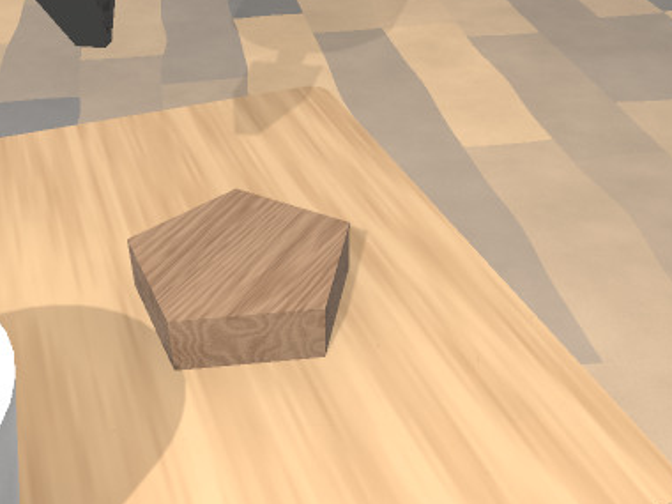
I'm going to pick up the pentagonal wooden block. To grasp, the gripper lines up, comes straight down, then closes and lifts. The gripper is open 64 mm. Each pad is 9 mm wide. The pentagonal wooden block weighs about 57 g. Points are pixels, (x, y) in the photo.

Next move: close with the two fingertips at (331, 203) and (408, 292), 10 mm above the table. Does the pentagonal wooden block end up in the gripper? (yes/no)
no
